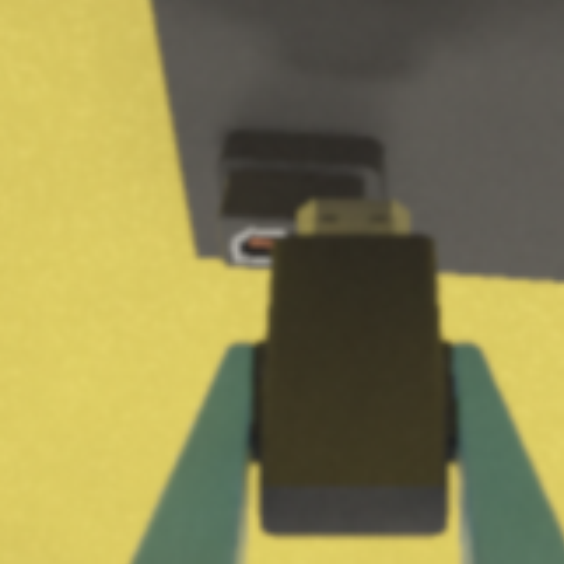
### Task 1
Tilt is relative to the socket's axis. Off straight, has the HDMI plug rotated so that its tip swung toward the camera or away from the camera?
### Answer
Away from the camera
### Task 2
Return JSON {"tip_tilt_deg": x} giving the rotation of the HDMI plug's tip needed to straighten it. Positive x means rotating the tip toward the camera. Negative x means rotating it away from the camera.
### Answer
{"tip_tilt_deg": 8}
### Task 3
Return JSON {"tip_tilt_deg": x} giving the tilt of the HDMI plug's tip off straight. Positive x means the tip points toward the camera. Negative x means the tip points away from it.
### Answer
{"tip_tilt_deg": -8}
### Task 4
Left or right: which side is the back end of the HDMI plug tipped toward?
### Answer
Right
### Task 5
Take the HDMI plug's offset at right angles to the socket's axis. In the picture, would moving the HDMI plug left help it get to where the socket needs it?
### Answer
Yes
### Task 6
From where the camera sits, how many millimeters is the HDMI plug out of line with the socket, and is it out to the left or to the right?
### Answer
7.6 mm, to the right
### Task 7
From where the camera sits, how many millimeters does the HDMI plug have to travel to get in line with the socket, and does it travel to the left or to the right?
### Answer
7.6 mm, to the left
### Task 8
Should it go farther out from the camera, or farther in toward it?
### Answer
Farther out from the camera, 18.7 mm.
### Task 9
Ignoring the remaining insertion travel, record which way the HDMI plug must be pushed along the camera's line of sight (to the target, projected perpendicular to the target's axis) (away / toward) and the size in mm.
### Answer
Away, 18.7 mm
